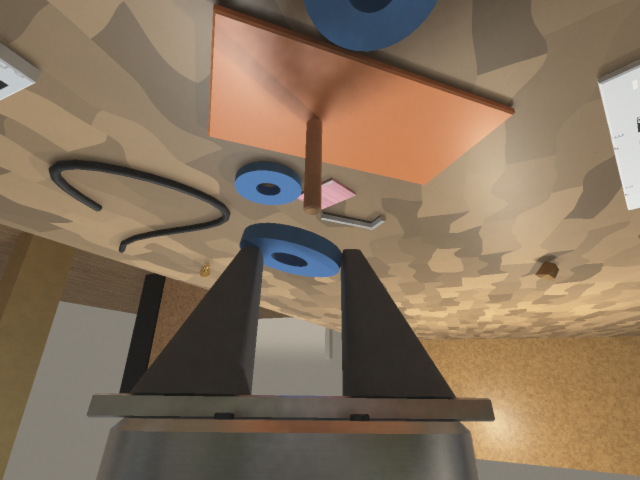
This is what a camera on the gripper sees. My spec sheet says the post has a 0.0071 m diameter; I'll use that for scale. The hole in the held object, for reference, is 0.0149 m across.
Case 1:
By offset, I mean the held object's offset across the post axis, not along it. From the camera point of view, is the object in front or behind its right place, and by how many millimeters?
Behind, 6 mm
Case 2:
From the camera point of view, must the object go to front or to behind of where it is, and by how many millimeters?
To front, 6 mm
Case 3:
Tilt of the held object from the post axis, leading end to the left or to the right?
Right
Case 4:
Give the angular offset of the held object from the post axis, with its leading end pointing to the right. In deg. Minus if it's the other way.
+12
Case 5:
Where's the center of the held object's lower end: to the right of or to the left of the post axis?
Left
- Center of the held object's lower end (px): (293, 245)
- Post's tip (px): (312, 211)
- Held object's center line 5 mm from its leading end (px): (290, 257)
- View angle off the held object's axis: 71 degrees
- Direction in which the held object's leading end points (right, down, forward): [0.22, -0.90, 0.37]
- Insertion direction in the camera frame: [0.01, -0.93, 0.37]
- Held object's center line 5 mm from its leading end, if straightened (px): (292, 257)
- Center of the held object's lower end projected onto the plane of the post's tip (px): (294, 217)
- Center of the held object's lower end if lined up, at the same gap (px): (311, 240)
